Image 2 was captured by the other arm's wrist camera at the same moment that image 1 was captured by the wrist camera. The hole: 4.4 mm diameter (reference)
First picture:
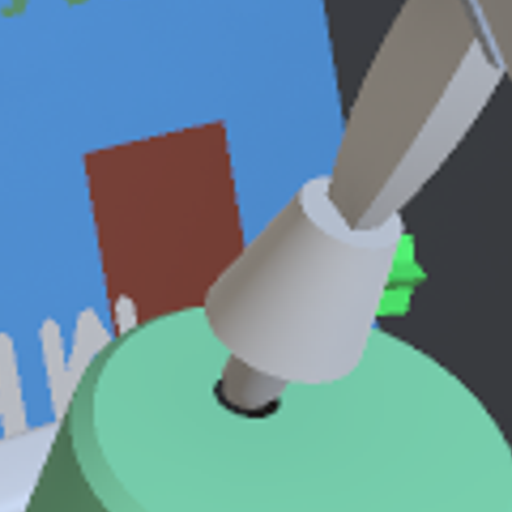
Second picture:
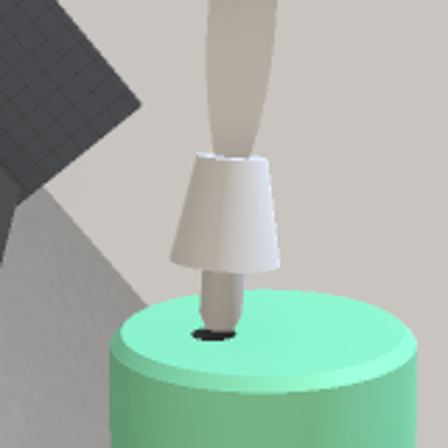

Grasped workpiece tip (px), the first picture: (244, 394)
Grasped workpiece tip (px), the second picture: (219, 327)
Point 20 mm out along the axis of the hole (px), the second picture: (213, 126)
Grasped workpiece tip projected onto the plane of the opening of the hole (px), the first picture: (239, 404)
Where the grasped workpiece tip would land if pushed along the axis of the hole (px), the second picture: (219, 336)
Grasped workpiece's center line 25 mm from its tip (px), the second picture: (238, 66)
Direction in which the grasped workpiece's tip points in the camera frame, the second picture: [-0.07, 1.00, -0.03]
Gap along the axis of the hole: 0.9 mm

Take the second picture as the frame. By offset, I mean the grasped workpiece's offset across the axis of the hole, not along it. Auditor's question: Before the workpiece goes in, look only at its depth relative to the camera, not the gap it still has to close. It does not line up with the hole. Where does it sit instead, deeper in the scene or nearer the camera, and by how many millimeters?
Nearer the camera, 0.9 mm

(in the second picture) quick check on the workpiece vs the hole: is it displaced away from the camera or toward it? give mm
toward the camera, 0.9 mm
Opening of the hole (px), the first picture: (247, 396)

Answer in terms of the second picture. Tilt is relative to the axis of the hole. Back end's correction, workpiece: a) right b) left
b

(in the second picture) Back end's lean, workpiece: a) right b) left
a
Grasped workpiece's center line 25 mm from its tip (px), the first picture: (412, 110)

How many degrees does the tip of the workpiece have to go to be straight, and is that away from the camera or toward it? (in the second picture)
3°, away from the camera

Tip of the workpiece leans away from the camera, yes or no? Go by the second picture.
No

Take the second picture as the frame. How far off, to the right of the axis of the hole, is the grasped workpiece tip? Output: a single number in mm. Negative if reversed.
0.6
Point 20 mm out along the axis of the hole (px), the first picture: (352, 159)
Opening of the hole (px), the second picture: (213, 333)

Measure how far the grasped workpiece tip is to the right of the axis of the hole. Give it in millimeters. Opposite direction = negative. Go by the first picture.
-0.2

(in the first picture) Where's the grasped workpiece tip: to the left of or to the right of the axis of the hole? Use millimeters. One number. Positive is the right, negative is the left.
-0.2

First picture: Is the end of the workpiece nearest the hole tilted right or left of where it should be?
left

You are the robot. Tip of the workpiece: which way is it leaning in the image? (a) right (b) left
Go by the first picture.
b
